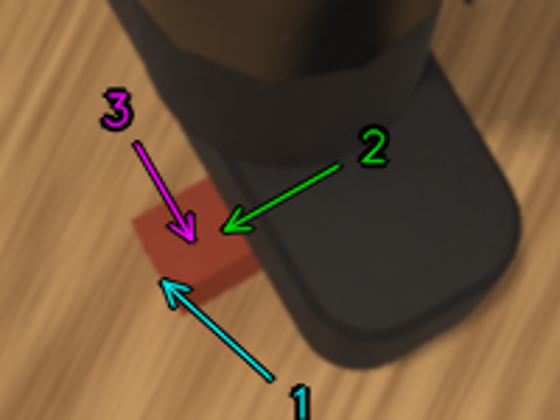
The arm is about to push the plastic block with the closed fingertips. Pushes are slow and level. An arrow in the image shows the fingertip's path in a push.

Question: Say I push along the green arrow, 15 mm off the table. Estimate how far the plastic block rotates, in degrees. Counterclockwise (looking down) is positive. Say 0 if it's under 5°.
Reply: 0

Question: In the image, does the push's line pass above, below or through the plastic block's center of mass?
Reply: Through it

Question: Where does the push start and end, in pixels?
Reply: From [338, 165] to [225, 229]
